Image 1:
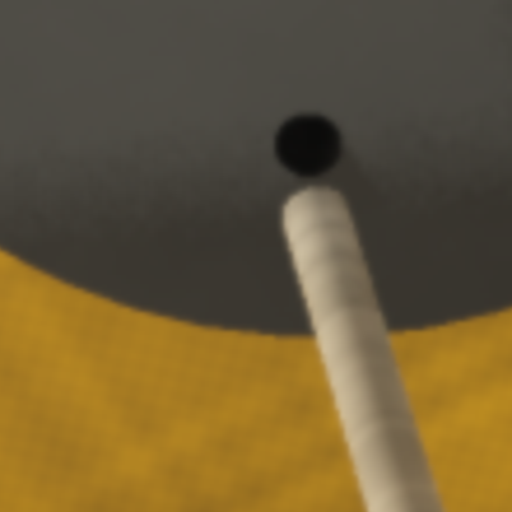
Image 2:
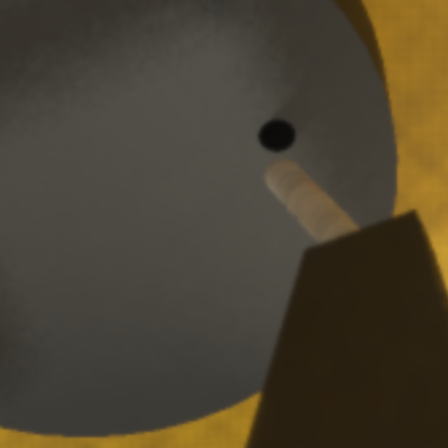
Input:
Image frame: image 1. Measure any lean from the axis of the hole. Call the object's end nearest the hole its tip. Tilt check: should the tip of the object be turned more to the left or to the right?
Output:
right
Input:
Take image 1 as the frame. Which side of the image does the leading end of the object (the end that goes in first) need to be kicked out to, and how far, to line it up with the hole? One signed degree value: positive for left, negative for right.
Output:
-10°
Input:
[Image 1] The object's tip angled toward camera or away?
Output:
toward
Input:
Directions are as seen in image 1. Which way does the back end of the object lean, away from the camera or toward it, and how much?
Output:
Away from the camera, 17 degrees.
